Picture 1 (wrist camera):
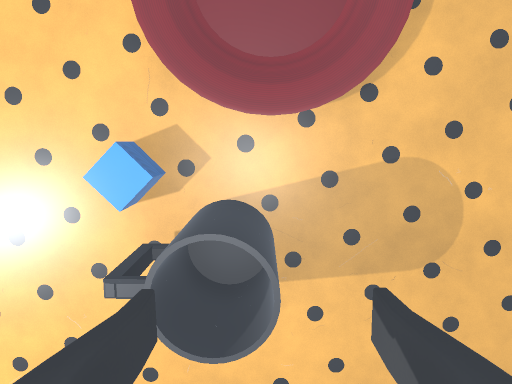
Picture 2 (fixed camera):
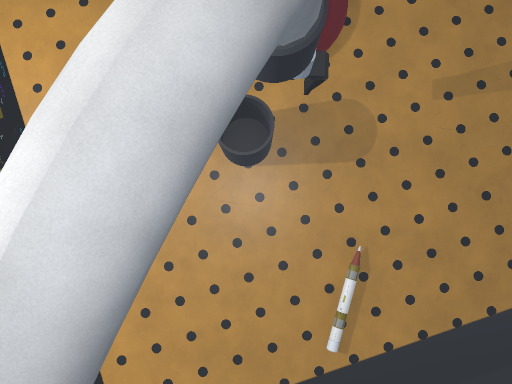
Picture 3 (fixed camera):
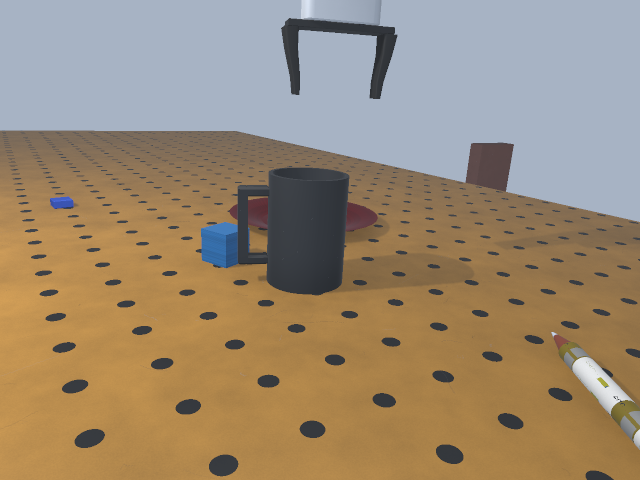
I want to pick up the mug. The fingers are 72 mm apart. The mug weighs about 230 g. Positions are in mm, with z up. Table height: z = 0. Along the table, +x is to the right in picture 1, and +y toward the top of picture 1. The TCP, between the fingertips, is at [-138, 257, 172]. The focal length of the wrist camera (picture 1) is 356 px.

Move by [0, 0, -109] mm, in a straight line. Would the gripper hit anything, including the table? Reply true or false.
true

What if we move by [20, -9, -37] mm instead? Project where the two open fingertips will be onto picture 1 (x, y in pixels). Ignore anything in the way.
[226, 294] and [391, 294]

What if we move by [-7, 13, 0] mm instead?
[134, 278] and [353, 277]
